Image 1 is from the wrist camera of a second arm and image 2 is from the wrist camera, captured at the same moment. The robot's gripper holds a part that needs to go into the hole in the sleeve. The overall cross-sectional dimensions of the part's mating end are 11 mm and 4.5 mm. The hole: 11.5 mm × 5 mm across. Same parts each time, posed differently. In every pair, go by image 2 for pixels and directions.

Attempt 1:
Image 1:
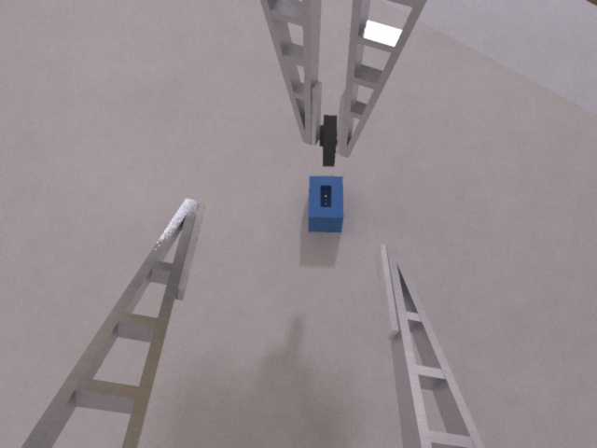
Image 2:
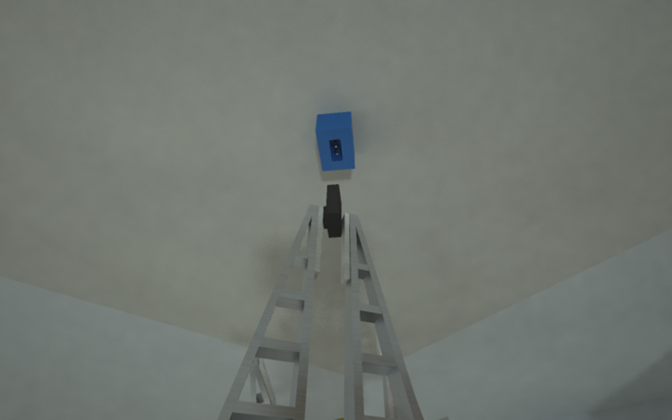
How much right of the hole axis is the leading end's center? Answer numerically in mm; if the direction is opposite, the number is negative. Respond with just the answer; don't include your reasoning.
0.0

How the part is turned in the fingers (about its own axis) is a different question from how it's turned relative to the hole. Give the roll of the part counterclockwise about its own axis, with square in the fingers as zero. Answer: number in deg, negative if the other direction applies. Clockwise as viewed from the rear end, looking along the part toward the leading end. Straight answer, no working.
23
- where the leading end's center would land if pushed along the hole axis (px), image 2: [336, 150]
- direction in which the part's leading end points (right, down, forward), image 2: [0.02, -0.70, 0.71]
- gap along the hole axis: 29.0 mm

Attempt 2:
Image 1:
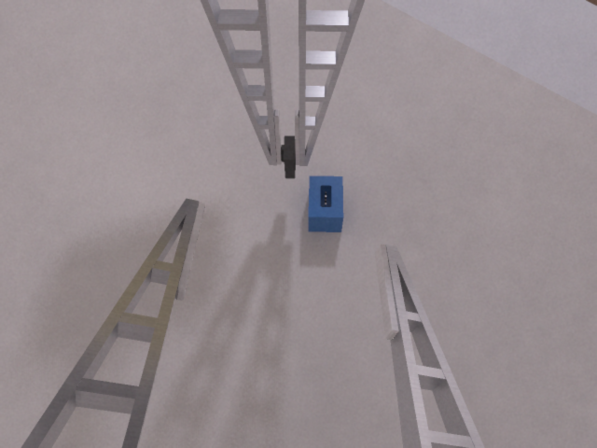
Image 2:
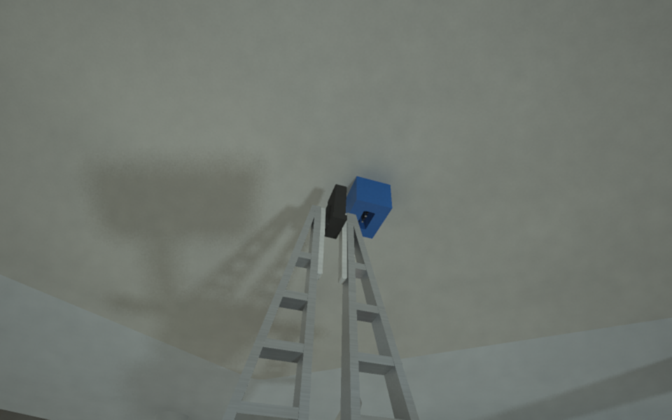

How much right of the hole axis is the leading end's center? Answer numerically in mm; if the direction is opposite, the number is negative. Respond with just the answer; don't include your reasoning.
-11.3

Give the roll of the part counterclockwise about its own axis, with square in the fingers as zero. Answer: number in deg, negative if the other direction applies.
0
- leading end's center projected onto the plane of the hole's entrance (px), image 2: [337, 190]
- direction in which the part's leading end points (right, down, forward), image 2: [0.06, -0.78, 0.63]
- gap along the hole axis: 2.0 mm

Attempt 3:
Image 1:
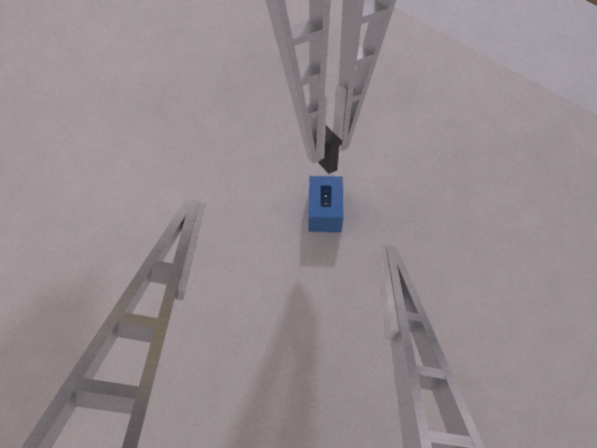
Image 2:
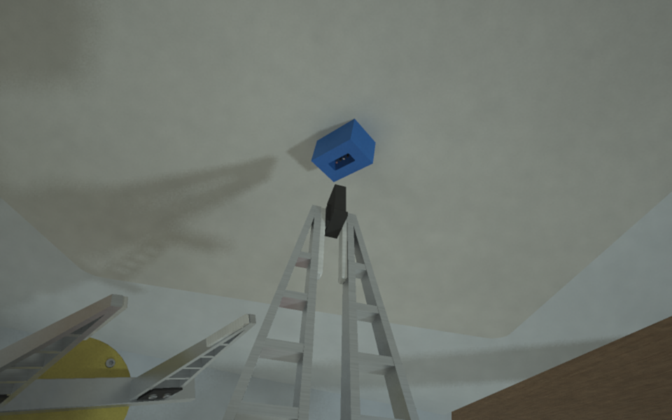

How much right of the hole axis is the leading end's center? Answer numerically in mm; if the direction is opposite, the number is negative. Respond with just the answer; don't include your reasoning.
0.7

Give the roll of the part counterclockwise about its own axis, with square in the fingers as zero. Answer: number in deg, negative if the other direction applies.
0
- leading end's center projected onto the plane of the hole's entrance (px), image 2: [343, 159]
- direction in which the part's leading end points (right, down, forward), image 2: [0.02, -0.70, 0.71]
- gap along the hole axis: 20.5 mm
